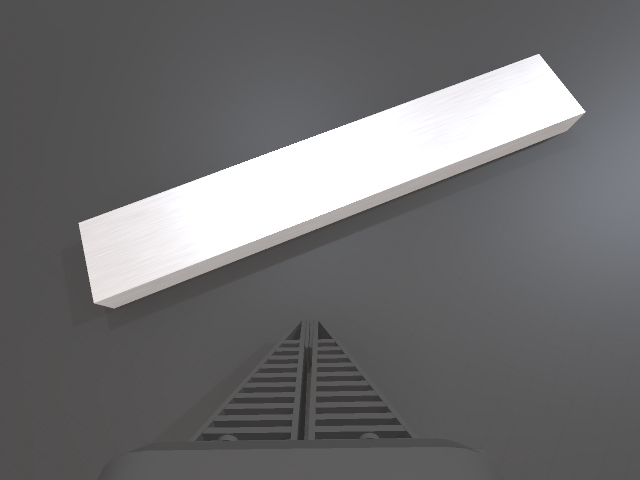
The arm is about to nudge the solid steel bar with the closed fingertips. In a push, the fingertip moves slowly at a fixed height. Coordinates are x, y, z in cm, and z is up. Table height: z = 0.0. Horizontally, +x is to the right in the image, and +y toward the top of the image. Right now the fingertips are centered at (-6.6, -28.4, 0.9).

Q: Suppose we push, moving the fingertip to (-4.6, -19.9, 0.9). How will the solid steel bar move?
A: It slides along with almost no turn.
